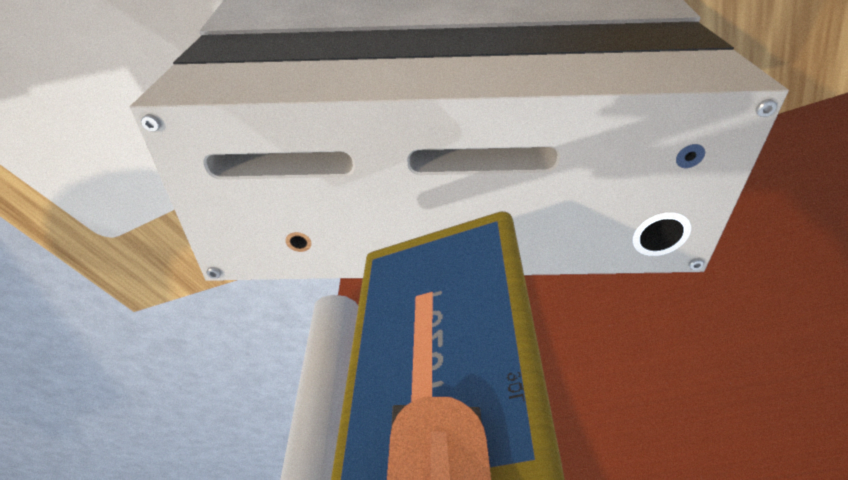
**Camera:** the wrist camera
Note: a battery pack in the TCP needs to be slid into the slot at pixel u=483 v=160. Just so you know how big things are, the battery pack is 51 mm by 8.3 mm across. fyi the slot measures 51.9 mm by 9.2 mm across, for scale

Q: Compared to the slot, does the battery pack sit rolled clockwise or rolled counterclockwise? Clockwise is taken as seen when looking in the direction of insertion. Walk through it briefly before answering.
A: Across its tip, its midline runs from (370, 260) to (509, 217)
Matched to the slot, that would run from (362, 240) to (512, 239)
So it's rolled about 21° counterclockwise
Answer: Counterclockwise
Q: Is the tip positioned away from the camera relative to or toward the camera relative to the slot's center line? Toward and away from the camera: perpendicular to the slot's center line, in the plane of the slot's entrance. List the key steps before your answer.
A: Tip at (437, 240), slot at (483, 160)
Gap along the axis ≈ 26.2 mm
Pushed straight in, it lands at (436, 194)
Its miss has a component of 28.6 px away from the camera
Scale that way ≈ 2.33 px/mm
Offset = 28.6 / 2.33 = 12.3 mm
Answer: Away
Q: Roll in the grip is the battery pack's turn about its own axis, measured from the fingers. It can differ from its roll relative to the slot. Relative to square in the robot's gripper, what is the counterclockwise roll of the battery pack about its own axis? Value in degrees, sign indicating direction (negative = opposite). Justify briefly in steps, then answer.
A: Across its tip, its midline runs from (370, 260) to (509, 217)
Square in the fingers, that would run from (362, 236) to (512, 243)
So it's rolled about 25° counterclockwise
Answer: 25
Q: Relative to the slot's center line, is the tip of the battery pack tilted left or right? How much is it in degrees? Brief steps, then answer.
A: Tip at (437, 240)
50 mm back along its center line: (438, 367)
If it were straight, that would be at (441, 367)
The difference has a component of 2.9 px left
At about 3.95 px/mm, that's 2.9 / 3.95 = 0.7 mm
Its back end leans asin(0.7 / 50) = 1° that way, so its tip points right
Answer: Right, 1°
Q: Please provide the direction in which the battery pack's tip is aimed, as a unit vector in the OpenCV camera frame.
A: [0.02, -0.64, 0.76]
